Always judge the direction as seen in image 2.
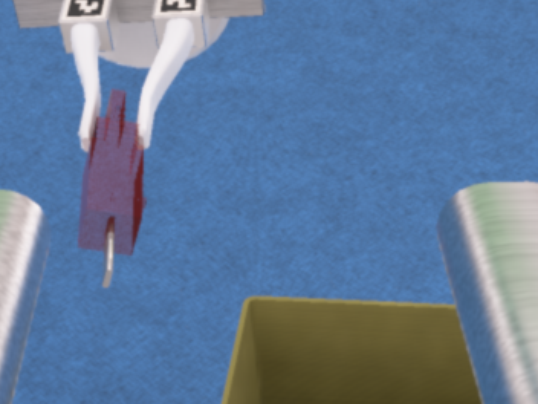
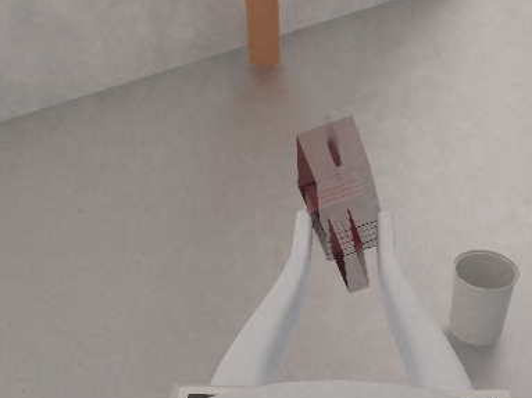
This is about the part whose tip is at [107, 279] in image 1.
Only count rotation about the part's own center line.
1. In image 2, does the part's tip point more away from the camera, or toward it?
Away
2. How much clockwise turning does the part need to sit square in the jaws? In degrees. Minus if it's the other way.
20
